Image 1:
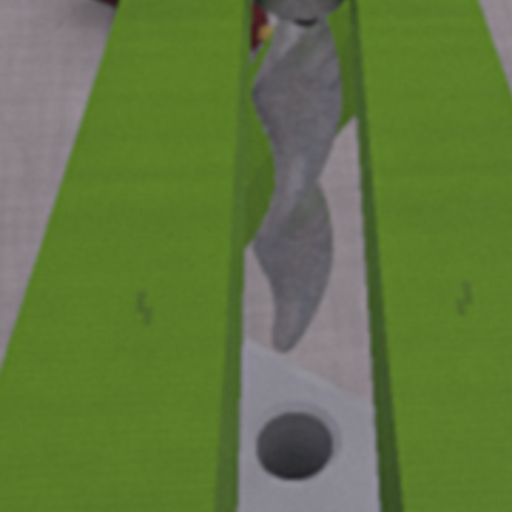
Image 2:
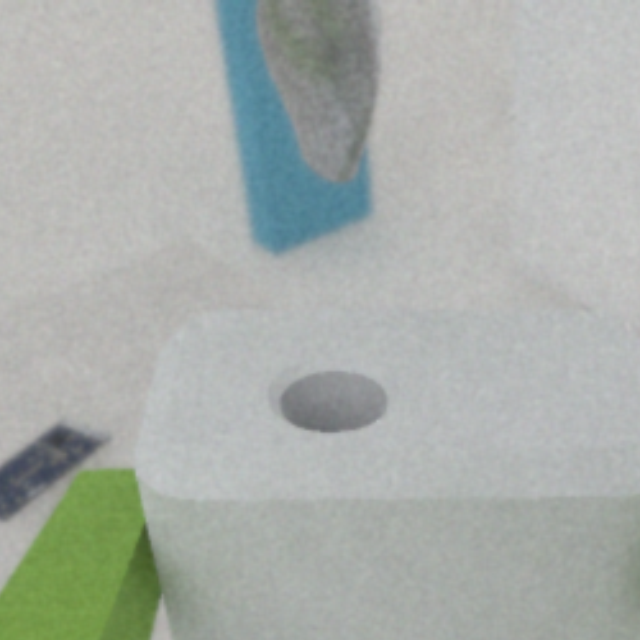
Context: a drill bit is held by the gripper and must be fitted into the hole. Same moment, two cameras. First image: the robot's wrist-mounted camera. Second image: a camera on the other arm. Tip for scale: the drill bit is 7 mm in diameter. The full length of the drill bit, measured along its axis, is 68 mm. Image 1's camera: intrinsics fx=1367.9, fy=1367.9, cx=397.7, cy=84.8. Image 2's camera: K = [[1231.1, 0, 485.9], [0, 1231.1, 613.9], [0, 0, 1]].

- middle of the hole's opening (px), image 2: [333, 392]
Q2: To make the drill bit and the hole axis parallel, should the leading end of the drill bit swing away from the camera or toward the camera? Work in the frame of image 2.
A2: toward
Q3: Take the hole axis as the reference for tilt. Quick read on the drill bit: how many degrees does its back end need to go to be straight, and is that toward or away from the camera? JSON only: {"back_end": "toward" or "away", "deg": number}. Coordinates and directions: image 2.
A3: {"back_end": "away", "deg": 3}
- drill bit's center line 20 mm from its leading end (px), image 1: [294, 167]
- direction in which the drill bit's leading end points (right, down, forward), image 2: [-0.03, 0.66, 0.75]
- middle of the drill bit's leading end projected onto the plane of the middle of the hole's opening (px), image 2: [343, 401]
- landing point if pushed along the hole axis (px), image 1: [294, 429]
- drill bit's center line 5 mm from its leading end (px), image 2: [323, 72]
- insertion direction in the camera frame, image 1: [-0.04, 0.71, 0.70]
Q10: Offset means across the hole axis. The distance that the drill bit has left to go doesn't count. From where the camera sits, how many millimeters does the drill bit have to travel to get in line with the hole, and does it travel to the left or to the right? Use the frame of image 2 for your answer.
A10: 0.7 mm, to the left
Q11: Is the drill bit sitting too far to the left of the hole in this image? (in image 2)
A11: No
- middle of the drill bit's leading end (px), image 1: [291, 322]
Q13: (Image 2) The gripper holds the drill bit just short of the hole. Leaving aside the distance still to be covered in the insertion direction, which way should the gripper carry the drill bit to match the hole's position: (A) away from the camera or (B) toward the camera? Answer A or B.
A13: A
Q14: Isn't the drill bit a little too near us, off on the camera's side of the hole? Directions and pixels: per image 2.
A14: Yes
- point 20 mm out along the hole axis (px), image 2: [314, 114]
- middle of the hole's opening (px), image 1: [294, 441]
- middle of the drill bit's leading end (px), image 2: [328, 154]
